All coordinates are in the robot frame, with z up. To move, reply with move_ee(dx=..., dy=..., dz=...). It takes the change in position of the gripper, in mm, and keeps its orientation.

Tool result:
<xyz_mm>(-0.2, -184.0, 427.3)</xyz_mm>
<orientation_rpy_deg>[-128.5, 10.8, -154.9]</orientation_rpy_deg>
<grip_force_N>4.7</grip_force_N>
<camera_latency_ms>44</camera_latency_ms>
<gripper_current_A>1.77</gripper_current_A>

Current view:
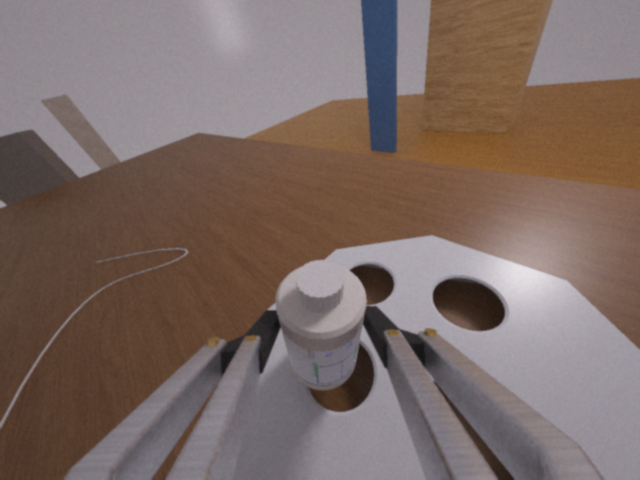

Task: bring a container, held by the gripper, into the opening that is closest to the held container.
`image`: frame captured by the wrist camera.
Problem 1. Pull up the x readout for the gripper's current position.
-0.2 mm

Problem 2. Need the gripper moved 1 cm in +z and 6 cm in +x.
move_ee(dx=60.0, dy=0.0, dz=10.0)
